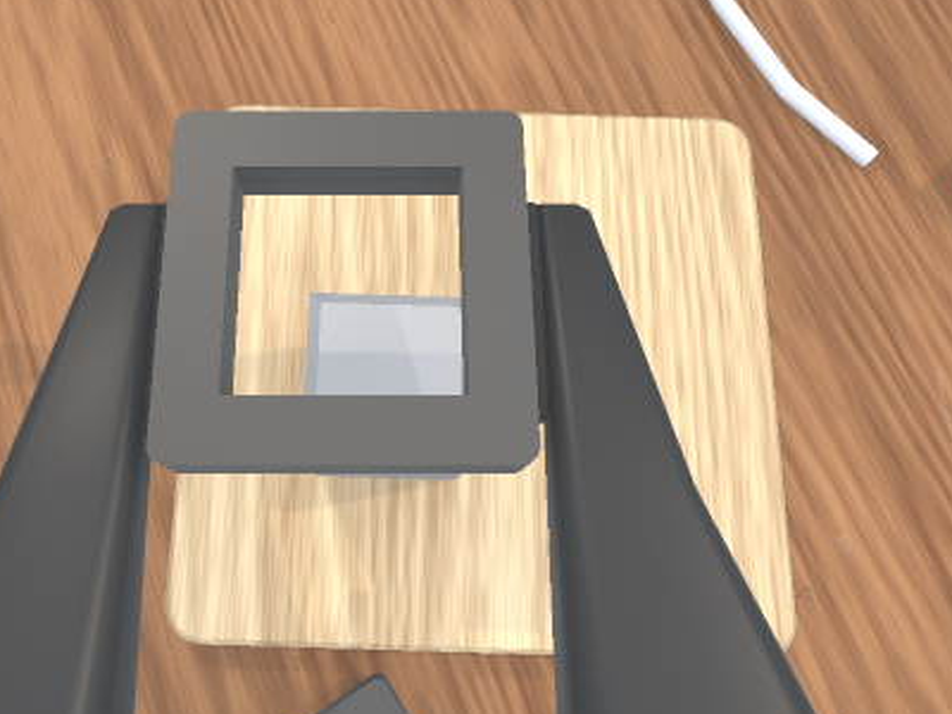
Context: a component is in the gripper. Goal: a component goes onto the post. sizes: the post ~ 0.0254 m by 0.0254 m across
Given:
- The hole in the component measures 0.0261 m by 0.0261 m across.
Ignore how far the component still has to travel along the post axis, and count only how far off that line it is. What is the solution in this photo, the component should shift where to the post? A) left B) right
B
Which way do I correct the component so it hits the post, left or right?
right
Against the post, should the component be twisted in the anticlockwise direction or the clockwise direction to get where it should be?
clockwise
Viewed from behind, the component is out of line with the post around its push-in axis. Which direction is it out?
Counterclockwise
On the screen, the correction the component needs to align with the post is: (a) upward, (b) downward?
(b) downward
